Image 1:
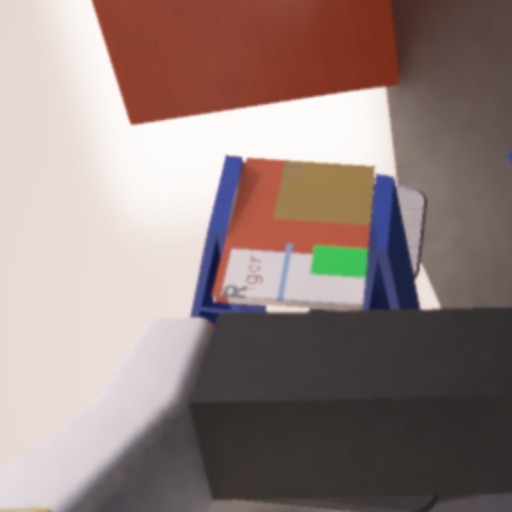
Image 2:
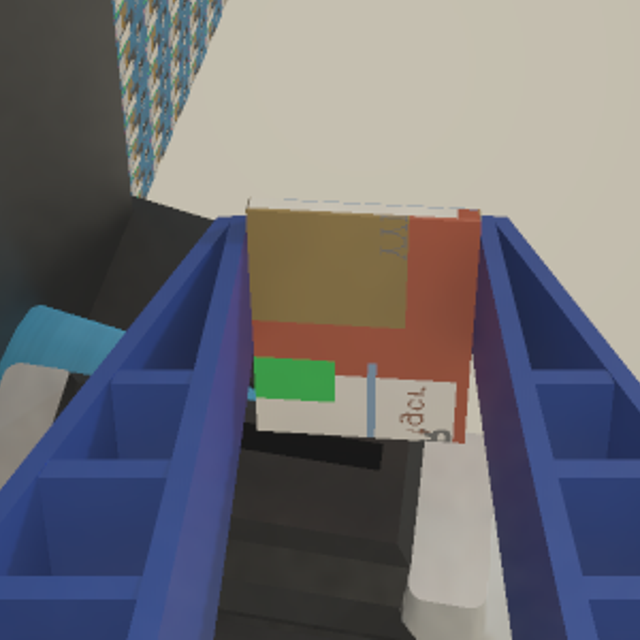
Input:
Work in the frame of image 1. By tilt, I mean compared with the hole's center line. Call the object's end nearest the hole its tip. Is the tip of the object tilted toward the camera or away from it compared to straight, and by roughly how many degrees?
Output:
Away from the camera, 22.2°

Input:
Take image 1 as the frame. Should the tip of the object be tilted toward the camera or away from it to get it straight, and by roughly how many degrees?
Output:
Toward the camera, 22.2°

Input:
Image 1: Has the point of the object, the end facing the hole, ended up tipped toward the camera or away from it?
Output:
Away from it

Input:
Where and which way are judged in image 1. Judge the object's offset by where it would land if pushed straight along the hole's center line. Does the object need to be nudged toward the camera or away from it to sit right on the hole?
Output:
Toward it

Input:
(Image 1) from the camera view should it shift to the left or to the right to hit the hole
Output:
to the right
